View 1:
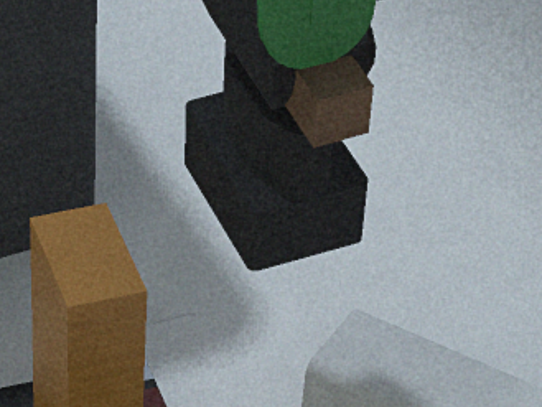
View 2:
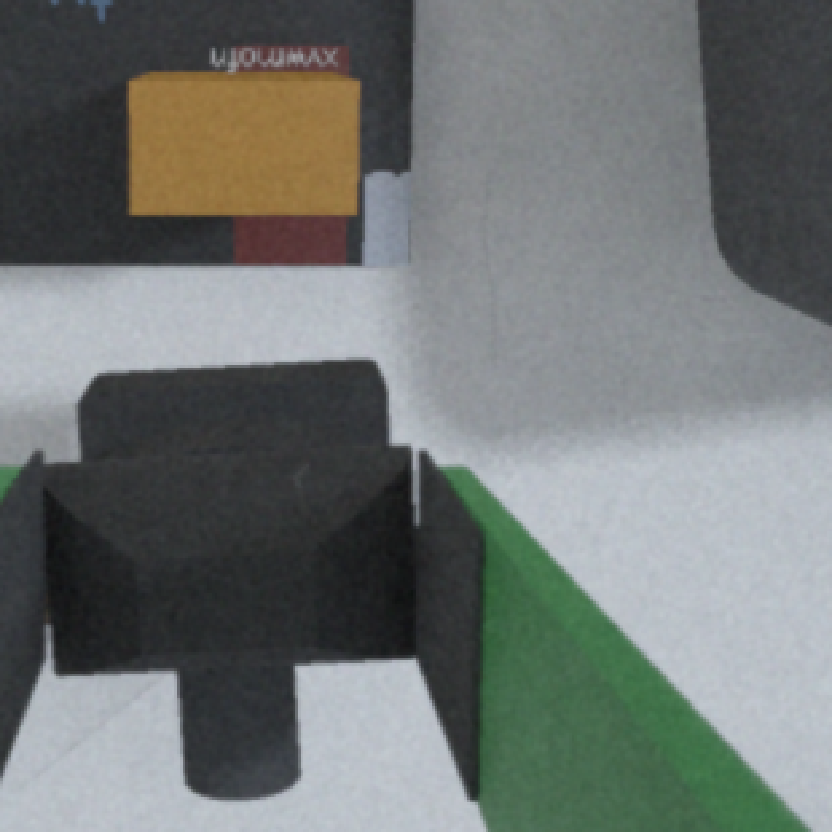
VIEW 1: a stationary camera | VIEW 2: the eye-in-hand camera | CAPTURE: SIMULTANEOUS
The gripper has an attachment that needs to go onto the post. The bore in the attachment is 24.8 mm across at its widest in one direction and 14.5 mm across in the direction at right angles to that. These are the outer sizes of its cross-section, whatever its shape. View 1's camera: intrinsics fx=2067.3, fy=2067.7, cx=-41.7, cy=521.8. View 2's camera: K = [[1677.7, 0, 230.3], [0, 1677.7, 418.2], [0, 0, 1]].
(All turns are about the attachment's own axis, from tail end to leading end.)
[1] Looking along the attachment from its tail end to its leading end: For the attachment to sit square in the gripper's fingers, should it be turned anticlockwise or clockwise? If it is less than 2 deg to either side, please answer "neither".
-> clockwise
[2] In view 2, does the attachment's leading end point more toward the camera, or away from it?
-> away
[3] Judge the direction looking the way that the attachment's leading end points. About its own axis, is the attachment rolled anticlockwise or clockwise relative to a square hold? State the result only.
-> anticlockwise
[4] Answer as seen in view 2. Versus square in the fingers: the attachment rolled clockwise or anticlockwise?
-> anticlockwise
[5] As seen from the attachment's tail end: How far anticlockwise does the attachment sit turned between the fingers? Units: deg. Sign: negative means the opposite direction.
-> 3
